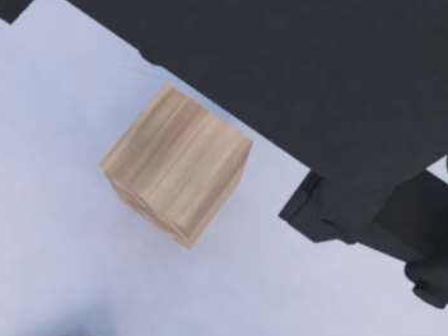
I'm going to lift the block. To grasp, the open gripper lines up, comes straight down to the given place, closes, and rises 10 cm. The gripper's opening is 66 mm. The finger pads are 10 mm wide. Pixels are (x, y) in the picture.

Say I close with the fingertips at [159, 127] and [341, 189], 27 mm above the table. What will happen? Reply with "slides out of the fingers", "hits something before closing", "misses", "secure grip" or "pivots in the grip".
hits something before closing
